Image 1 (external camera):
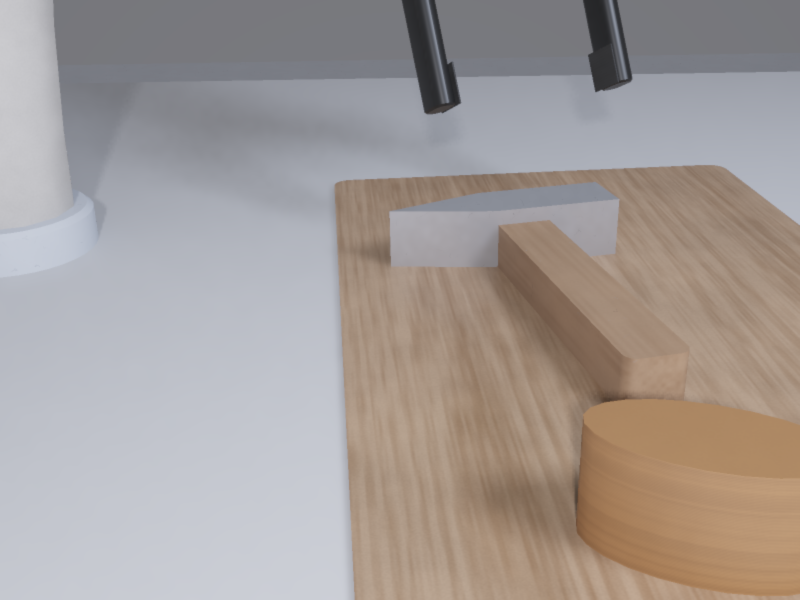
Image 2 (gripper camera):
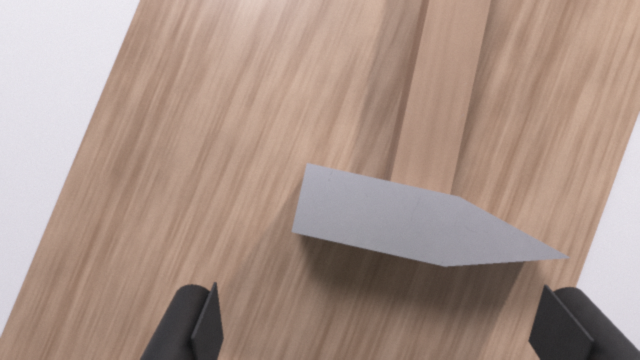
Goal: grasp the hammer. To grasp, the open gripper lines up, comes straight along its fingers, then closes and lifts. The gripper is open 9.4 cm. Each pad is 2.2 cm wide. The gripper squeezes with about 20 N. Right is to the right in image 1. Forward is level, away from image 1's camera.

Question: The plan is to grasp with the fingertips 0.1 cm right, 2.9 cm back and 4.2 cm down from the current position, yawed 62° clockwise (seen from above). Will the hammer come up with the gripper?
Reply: No.
